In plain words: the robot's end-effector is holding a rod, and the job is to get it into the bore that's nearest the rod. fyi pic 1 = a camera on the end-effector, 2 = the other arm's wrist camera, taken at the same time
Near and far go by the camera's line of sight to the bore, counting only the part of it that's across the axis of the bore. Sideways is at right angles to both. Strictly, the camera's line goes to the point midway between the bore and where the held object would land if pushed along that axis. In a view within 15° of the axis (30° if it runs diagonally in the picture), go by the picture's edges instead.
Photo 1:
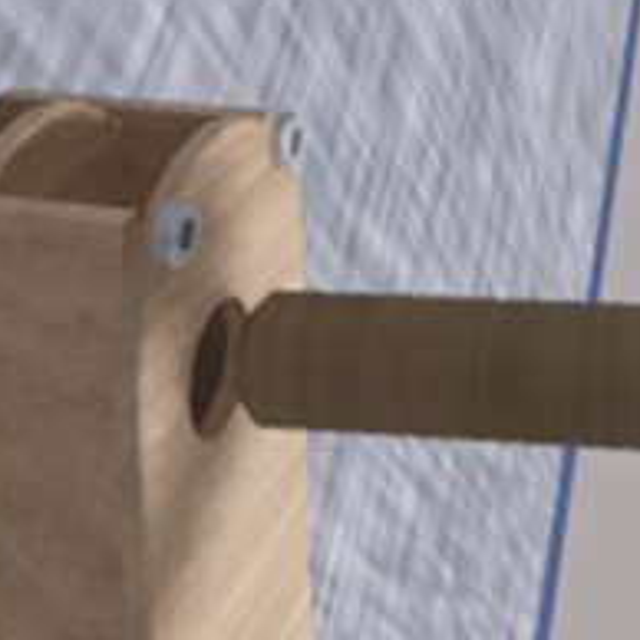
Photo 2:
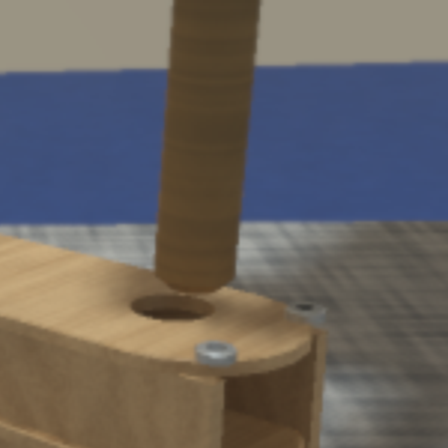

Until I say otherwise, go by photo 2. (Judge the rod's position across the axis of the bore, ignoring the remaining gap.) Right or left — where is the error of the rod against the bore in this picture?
Right

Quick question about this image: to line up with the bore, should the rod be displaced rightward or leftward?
It should be displaced leftward.

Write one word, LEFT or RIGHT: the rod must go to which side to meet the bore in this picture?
LEFT

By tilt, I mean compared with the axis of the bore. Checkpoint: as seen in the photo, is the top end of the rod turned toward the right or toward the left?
right

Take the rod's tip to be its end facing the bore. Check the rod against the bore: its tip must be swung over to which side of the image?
Right

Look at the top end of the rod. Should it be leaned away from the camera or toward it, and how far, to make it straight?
Away from the camera, 3 degrees
